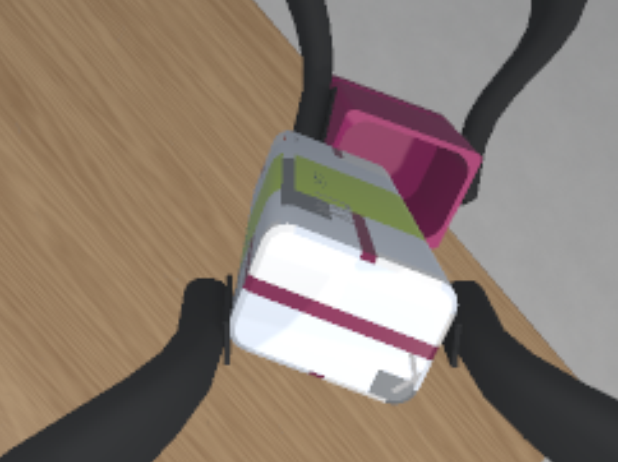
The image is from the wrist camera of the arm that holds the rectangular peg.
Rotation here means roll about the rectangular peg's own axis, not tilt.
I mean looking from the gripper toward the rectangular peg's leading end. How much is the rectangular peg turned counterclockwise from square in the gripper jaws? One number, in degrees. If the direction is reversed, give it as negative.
-21
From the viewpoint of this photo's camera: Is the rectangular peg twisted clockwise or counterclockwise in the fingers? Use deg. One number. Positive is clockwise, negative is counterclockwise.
21
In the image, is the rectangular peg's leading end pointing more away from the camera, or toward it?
Away
